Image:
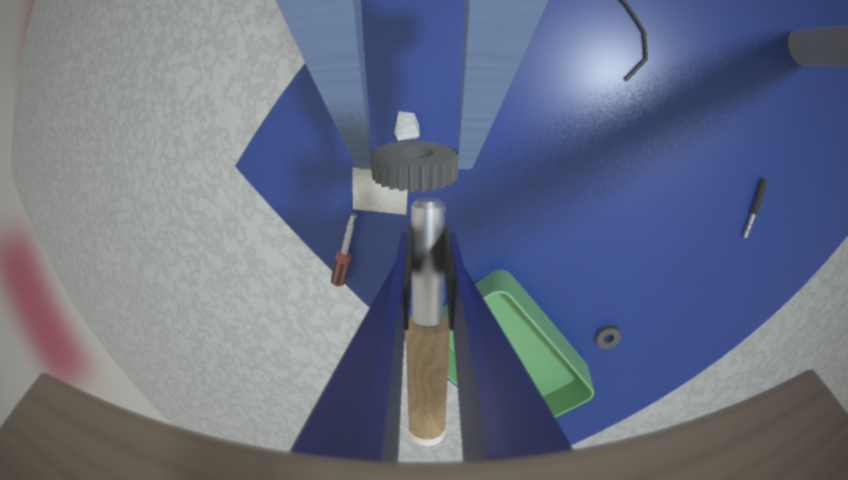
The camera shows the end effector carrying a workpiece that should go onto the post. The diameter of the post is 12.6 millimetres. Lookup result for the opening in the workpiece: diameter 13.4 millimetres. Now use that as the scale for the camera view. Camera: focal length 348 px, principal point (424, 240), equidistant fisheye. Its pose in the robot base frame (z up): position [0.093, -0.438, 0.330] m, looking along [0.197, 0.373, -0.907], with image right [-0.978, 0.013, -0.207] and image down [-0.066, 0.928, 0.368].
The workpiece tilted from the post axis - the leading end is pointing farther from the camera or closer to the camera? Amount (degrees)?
farther, 14°
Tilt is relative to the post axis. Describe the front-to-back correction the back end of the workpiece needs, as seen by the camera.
Leaning away from the camera
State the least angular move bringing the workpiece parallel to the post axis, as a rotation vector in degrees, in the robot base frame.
[13, 0, 3]
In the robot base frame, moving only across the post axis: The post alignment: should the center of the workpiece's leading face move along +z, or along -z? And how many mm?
-z, 1.3 mm
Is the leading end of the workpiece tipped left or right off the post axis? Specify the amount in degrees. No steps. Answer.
0°
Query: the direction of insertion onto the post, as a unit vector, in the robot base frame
[0.00, 1.00, 0.06]
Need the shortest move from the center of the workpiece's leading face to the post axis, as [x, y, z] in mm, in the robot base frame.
[-4.8, 0.1, -1.3]
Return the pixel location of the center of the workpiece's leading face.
(414, 174)
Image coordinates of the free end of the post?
(428, 199)
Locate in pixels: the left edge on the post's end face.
(416, 199)
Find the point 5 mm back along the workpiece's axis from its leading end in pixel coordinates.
(414, 161)
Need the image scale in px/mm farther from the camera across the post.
0.6
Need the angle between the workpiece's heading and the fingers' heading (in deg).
16°
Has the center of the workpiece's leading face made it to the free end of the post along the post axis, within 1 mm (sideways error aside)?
no
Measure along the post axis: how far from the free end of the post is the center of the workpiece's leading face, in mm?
9.4 mm
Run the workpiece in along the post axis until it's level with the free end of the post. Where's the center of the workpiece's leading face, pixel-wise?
(414, 199)
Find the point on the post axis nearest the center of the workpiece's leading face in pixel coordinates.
(428, 174)
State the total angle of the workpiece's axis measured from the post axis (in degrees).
14°
